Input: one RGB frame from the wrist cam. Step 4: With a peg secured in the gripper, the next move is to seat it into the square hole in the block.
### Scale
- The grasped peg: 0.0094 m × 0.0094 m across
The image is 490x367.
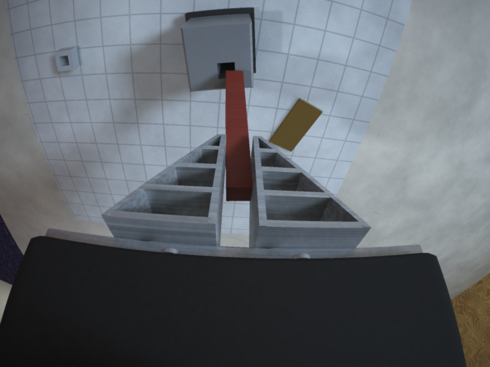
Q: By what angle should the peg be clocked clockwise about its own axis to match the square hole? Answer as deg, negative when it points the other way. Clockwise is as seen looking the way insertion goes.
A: -6

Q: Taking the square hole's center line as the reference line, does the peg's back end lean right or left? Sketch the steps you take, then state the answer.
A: Tip at (234, 77)
50 mm back along its center line: (236, 141)
If it were straight, that would be at (233, 121)
The difference has a component of 5.0 px right
At about 2.43 px/mm, that's 5.0 / 2.43 = 2.1 mm
Its back end leans asin(2.1 / 50) = 2° that way, so its tip points left
Answer: right

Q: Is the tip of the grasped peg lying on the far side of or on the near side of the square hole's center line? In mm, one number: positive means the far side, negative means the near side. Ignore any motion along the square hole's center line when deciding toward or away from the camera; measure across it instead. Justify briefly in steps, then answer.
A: Tip at (234, 77), square hole at (226, 70)
Gap along the axis ≈ 1.2 mm
Pushed straight in, it lands at (234, 76)
Its miss has a component of 5.5 px to the far side
Scale that way ≈ 1.64 px/mm
Offset = 5.5 / 1.64 = 3.4 mm
Answer: 3.4

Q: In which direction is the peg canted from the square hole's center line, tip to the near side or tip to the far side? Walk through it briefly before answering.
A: If it were straight, the peg would be seen about 21° from end-on
It's seen about 33° from end-on
Its back end leans 33 - 21 = 12° to the far side, so its tip points to the near side
Answer: near side
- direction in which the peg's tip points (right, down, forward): [-0.05, -0.83, 0.56]
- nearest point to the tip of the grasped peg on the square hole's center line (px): (226, 71)
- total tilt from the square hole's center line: 12°
